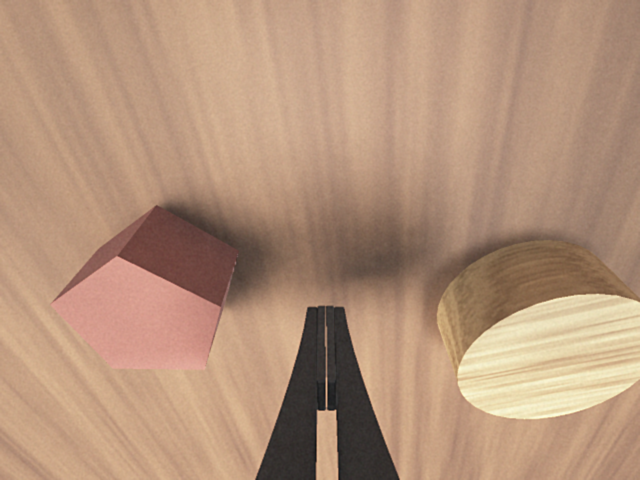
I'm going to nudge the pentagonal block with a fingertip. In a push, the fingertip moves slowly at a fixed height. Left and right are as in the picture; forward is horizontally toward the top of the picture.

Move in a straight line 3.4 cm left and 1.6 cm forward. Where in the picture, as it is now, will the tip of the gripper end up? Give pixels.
[199, 278]

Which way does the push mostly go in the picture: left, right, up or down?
left

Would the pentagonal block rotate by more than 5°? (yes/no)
yes

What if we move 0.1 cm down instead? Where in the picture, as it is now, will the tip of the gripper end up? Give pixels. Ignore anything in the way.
[325, 317]

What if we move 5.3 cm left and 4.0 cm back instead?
[174, 398]

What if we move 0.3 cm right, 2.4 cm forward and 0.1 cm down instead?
[339, 249]
